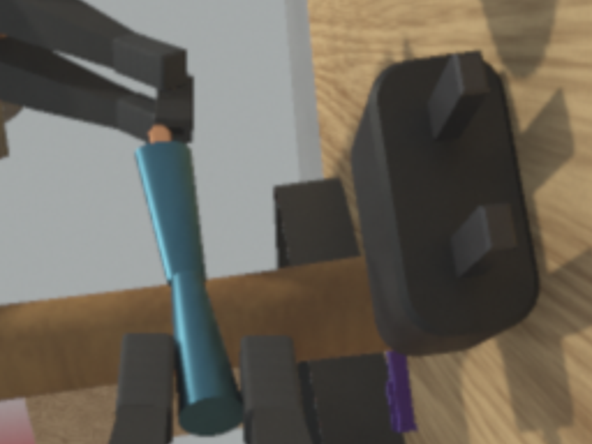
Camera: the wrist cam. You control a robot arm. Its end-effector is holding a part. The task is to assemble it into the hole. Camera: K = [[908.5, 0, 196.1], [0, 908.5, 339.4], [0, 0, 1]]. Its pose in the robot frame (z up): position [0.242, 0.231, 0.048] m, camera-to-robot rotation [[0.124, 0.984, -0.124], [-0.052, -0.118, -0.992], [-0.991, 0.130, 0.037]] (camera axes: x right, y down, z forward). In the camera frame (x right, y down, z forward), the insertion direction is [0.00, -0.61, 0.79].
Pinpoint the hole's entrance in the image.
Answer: [173, 131]

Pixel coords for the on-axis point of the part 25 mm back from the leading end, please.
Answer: [173, 206]

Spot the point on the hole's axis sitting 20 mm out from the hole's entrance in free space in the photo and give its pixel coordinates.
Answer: [171, 180]

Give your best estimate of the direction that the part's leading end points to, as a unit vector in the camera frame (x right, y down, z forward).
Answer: [-0.13, -0.70, 0.70]

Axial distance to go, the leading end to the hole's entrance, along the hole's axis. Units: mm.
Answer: 2 mm

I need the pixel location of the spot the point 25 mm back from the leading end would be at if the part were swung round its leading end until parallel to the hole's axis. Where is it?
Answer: [154, 190]

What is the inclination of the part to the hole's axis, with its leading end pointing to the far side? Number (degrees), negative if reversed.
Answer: -7

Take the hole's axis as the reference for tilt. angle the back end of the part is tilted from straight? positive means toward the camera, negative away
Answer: -7°

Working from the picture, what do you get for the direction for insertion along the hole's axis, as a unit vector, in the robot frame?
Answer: [-0.70, -0.71, -0.05]

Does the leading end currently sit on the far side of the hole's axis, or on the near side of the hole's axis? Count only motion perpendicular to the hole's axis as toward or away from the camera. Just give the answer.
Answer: Near side

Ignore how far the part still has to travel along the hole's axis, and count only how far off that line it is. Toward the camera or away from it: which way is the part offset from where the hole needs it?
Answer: Toward

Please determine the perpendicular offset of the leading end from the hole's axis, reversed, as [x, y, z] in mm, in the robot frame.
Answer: [1.7, -1.5, -2.6]

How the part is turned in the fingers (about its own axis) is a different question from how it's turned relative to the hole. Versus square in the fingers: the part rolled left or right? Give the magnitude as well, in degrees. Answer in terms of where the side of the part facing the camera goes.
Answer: Unclear from this view: somewhere between 10° left and 19° right. A closer look or another angle would help.

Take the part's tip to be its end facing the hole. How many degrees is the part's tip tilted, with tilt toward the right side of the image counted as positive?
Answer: -8°

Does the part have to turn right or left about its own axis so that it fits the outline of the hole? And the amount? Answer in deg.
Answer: Hard to tell from this view: somewhere between 23° left and 6° right. I'd look again from closer, or from another side.
